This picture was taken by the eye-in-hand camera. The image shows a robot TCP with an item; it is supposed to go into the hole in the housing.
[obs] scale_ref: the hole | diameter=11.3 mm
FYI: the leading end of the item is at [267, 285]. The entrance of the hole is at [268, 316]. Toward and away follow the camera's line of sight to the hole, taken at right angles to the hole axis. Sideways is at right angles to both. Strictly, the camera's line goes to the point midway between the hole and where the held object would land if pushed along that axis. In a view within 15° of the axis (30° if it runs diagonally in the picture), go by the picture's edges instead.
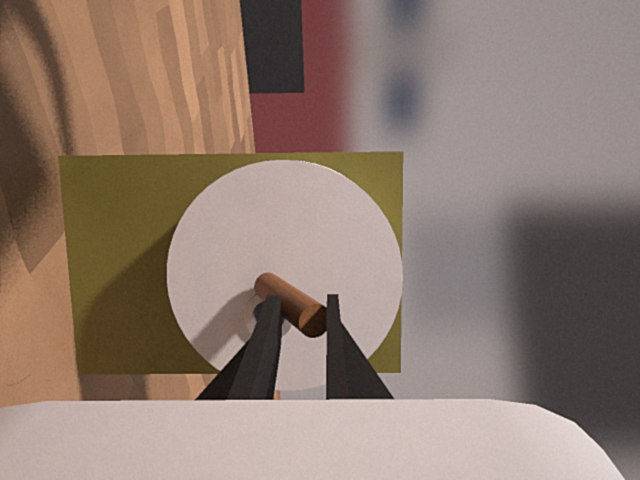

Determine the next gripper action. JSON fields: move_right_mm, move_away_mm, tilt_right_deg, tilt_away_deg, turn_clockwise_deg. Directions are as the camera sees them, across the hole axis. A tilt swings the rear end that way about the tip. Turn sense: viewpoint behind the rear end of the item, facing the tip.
{"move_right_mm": 4.7, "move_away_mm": 10.4, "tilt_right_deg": -23, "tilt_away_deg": 11, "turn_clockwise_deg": 0}
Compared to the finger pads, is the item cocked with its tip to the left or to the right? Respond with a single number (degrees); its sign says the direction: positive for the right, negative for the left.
-25
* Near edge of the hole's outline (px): [275, 302]
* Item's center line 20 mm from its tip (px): [288, 301]
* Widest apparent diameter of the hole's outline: 33 px
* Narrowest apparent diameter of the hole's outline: 31 px
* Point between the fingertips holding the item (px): [304, 311]
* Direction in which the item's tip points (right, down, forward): [-0.42, -0.12, 0.90]
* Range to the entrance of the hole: 16.4 cm
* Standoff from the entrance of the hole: 2.1 mm
